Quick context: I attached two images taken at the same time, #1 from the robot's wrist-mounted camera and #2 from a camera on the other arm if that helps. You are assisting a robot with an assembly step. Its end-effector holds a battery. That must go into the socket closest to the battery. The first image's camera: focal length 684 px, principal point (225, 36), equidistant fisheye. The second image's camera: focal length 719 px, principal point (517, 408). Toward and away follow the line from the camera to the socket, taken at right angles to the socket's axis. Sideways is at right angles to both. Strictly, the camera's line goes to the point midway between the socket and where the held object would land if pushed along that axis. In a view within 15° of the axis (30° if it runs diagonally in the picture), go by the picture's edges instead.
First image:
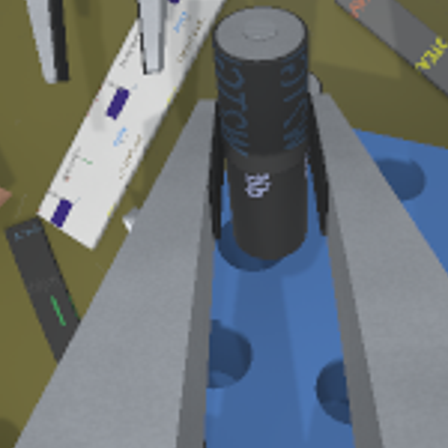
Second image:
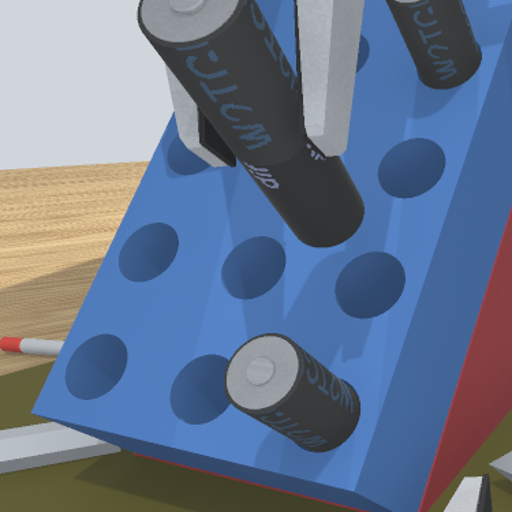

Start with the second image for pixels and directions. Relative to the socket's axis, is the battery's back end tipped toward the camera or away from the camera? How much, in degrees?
toward, 5 degrees
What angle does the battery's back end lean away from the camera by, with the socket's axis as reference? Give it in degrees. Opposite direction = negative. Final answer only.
-5
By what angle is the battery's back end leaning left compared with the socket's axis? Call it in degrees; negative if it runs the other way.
-4
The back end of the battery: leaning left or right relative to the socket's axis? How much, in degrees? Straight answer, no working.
right, 4 degrees
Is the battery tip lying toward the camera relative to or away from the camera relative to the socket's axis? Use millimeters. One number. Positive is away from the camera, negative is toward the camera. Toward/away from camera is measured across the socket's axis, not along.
10.6
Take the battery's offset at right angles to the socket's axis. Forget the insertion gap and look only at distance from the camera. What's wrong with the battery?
Too far from the camera.
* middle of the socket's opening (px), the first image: (252, 242)
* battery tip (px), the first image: (270, 230)
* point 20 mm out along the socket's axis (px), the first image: (256, 204)
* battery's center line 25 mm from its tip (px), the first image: (267, 172)
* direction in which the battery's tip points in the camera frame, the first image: [0.07, 0.80, 0.59]
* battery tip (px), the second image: (327, 215)
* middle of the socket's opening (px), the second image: (369, 284)
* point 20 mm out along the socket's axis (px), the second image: (339, 248)
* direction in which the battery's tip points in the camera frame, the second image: [0.11, 0.31, 0.94]
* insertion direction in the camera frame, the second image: [0.22, 0.33, 0.92]
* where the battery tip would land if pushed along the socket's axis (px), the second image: (360, 255)
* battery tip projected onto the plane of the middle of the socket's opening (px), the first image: (264, 269)
